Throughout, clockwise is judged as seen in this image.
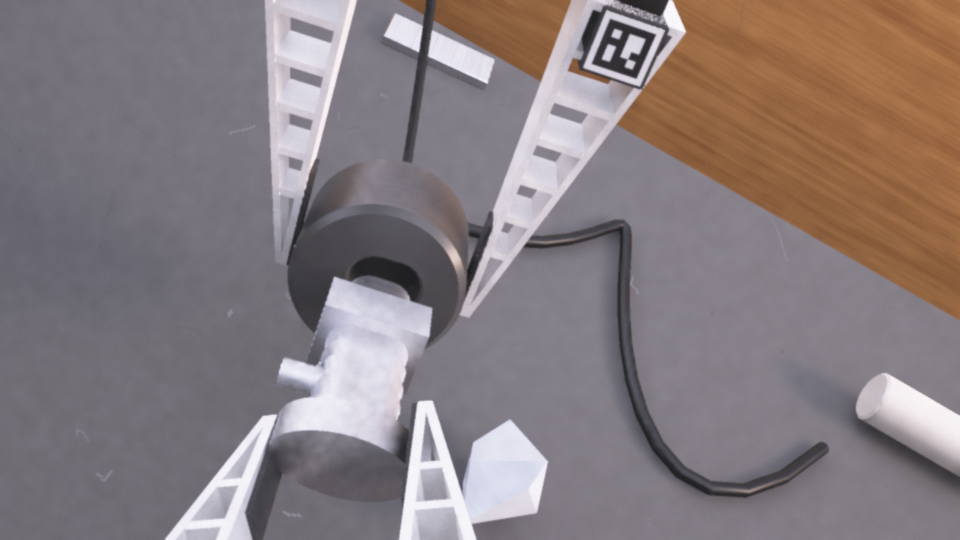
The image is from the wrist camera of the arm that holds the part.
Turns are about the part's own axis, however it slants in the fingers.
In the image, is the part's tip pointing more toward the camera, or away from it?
Away

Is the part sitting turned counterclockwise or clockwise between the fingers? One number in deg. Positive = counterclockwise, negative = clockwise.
-26
